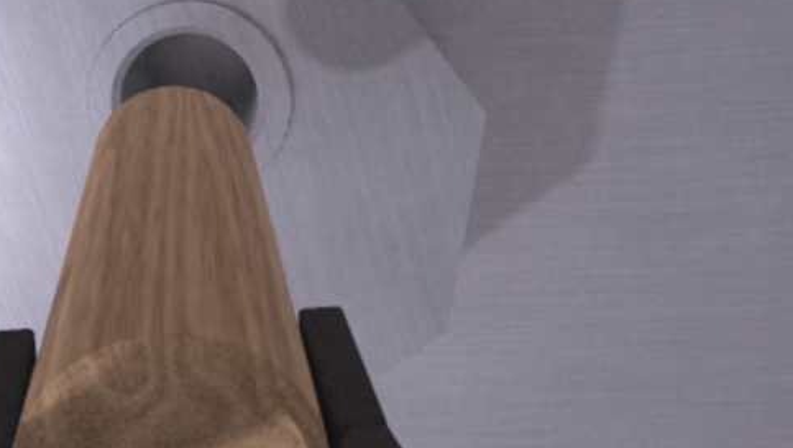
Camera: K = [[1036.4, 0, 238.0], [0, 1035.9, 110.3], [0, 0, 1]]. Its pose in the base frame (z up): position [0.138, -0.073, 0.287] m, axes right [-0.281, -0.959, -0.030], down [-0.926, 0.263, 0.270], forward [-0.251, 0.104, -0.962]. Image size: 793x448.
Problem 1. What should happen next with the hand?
Tilt the grasped cylinder's tail end 4° left and 3° away from the camera, pivoting on its tip. Move the grasped cylinder 1.4 mm toward the camera. Then guide it straight in.
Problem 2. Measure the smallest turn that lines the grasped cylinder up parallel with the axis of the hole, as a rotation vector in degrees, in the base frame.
[-5, 0, 0]
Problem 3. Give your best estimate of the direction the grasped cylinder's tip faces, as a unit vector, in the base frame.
[0.00, 0.09, -1.00]
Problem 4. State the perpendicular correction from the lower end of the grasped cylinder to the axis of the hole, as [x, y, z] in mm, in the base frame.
[1.4, -0.4, 0.0]
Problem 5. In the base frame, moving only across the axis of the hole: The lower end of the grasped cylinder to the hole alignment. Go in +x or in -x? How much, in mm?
+x, 1.4 mm
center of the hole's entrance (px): (188, 103)
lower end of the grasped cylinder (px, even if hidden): (173, 161)
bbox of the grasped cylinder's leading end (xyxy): [104, 94, 242, 226]
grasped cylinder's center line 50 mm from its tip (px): (173, 259)
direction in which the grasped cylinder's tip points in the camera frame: [-0.06, -0.25, 0.97]
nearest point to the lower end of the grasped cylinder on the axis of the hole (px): (173, 154)
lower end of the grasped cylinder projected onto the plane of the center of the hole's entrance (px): (188, 109)
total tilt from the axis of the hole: 5°
